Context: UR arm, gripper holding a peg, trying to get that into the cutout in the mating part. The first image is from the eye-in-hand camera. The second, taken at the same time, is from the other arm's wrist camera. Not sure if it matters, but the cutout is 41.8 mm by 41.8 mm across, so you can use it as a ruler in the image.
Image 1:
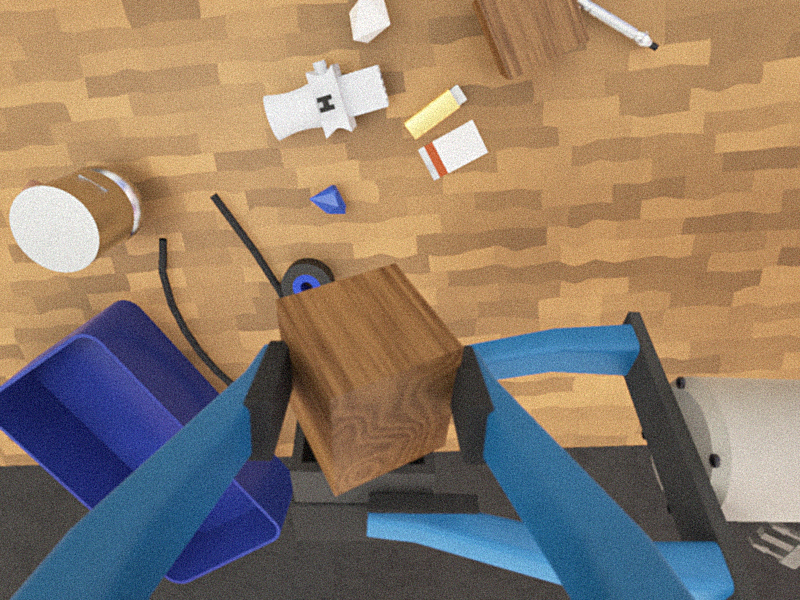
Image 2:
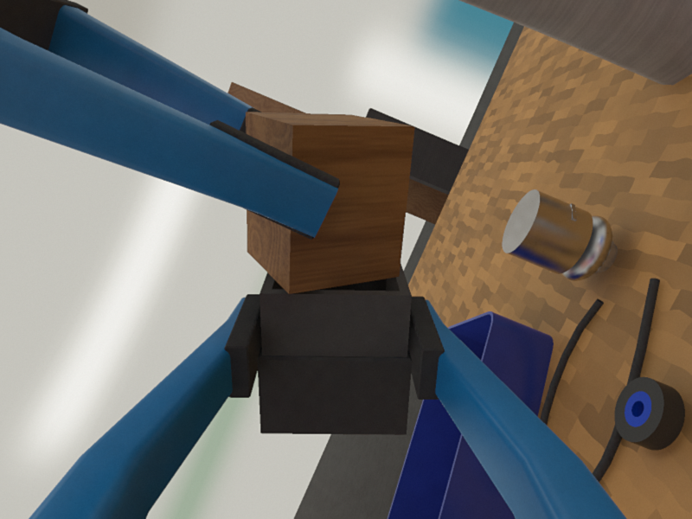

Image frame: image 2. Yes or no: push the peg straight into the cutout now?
No. Swing the peg's back end 2° left, pivoting on its leading end. Roll it 28° clockwise, as seen from its back end. Shift the peg 6 mm right. Then slide it straight in.

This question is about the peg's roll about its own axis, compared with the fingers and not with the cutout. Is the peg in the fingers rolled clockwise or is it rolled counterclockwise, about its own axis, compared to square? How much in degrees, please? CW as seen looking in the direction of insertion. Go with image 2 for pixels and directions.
28° counterclockwise

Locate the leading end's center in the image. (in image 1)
(365, 423)

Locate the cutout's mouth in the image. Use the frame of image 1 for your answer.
(365, 411)

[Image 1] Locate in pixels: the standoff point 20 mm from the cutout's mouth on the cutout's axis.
(365, 377)

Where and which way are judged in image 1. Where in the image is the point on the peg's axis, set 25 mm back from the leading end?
(365, 378)

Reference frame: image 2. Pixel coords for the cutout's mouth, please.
(336, 267)

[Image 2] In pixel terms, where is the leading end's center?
(320, 263)

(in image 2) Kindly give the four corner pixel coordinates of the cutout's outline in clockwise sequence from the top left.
(284, 247), (388, 249), (399, 291), (271, 289)

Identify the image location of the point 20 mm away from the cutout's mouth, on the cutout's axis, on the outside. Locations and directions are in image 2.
(337, 214)

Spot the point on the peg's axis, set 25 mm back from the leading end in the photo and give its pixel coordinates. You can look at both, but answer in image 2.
(323, 196)

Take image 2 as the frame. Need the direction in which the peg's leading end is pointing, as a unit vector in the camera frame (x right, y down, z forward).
[-0.06, 0.94, 0.34]

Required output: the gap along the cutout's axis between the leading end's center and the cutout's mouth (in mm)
1

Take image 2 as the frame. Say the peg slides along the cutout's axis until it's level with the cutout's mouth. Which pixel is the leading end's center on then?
(320, 266)

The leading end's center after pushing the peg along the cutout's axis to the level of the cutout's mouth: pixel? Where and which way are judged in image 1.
(365, 425)
